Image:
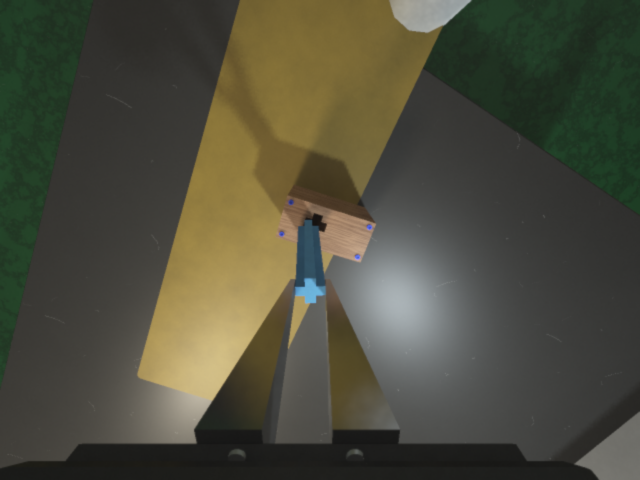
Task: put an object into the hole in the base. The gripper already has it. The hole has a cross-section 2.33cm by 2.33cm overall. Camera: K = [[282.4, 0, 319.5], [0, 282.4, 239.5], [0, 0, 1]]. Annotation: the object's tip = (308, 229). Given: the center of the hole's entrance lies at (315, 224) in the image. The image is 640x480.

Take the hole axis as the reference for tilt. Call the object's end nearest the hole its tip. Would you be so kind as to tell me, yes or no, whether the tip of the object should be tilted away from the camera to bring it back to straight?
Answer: Yes
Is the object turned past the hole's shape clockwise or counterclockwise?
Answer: counterclockwise
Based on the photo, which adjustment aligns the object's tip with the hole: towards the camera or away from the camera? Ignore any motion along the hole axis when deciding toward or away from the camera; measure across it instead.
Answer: towards
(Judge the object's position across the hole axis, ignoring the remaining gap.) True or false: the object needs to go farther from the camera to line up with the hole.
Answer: False
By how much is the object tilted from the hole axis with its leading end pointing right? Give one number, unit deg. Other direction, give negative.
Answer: -3.7
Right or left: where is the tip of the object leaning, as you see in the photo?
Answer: left
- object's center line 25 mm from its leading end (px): (308, 240)
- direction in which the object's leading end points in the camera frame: [-0.05, -0.44, 0.90]
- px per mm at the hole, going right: 1.0
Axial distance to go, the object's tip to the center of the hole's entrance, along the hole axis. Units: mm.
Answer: Hard to tell from this far: roughly 0 to 21 mm. A closer look would settle it.
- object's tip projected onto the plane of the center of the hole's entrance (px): (308, 228)
